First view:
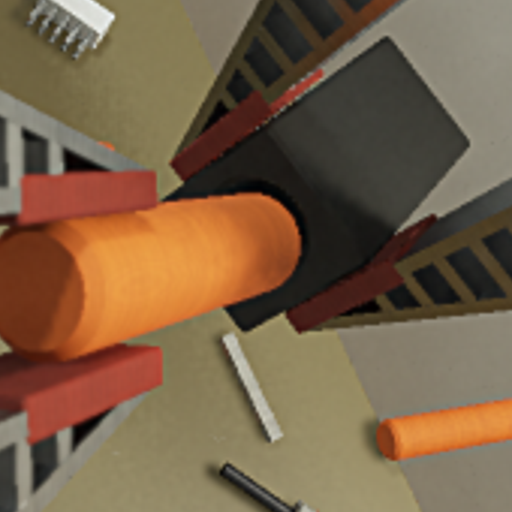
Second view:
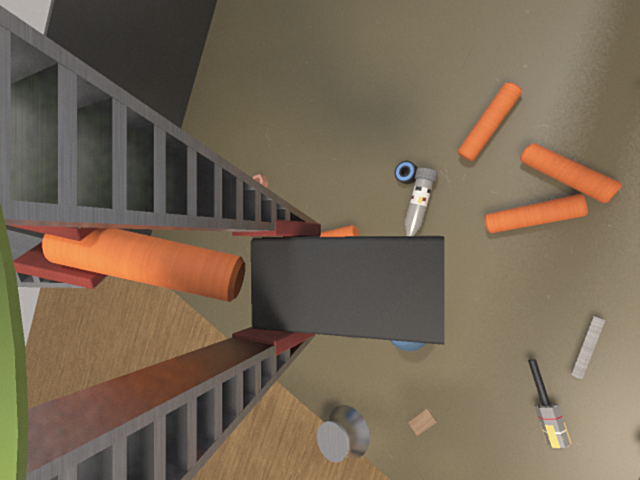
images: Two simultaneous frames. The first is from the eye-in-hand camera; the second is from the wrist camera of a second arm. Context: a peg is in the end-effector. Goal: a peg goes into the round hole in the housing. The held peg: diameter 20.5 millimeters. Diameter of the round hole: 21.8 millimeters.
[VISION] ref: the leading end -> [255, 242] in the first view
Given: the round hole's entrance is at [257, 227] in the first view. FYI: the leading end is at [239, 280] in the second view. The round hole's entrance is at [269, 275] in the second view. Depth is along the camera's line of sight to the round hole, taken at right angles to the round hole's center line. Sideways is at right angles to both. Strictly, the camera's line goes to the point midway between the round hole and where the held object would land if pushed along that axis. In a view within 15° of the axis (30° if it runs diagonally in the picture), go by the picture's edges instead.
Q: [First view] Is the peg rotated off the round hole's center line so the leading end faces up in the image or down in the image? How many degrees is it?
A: Down, 11°
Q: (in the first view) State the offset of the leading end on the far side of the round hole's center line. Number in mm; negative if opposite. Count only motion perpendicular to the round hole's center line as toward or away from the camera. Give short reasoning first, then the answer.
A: The first view: leading end at [255, 242], round hole at [257, 227]
The second view: leading end at [239, 280], round hole at [269, 275]
Let g be the gap along the axis, d the offset away from the first view's camera, and s the offset downward in the first view
s ≈ 2.2 mm
In the first view it looks 2.3 mm out along the axis: 0.6 g + 0.8 d - 0.01 s = 2.3
In the second view it looks 13.0 mm out along the axis: 0.9 g - 0.43 d = 13.0
Solving: g = 11.7 mm, d = -5.8 mm
Final answer: -5.8
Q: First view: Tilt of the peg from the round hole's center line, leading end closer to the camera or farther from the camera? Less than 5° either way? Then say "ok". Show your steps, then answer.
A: Leading end at [255, 242]
50 mm back along its center line: [144, 267]
If it were straight, that would be at [123, 362]
The difference has a component of 64.3 px closer to the camera
At about 4.2 px/mm, that's 64.3 / 4.2 = 15.3 mm
Its back end leans asin(15.3 / 50) = 18° that way, so its leading end points farther from the camera
Final answer: Farther
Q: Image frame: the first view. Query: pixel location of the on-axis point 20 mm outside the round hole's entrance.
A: [213, 266]
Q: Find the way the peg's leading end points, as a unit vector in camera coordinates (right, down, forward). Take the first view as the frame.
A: [0.48, 0.00, 0.87]
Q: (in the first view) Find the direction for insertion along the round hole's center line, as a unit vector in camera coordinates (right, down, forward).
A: [0.55, -0.34, 0.76]
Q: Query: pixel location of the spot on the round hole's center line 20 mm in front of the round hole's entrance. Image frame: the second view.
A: [230, 274]
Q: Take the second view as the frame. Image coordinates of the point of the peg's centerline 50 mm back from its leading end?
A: [129, 255]
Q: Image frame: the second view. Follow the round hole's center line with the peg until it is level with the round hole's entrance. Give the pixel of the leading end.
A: [263, 280]
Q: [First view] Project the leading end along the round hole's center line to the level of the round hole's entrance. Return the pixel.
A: [280, 220]
